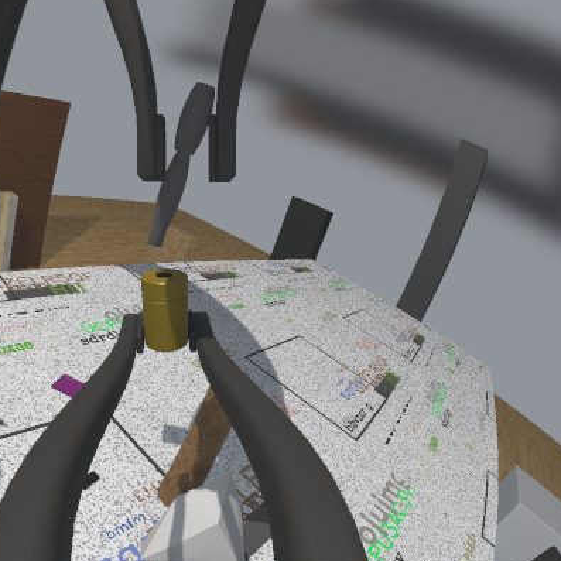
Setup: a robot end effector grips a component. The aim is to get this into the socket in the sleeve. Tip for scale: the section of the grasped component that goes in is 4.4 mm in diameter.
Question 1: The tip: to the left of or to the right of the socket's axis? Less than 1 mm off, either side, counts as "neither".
left

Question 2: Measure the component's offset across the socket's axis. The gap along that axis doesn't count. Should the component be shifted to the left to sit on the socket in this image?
No

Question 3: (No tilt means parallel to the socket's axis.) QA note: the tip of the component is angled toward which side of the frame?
Left

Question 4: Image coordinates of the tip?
[154, 244]

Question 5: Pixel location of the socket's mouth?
[164, 275]

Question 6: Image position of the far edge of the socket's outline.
[164, 272]

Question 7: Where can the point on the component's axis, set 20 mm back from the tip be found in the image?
[174, 180]

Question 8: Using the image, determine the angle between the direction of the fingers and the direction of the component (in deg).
18

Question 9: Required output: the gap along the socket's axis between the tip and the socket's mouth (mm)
10.5

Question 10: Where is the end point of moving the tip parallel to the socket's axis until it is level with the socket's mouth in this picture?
[155, 277]
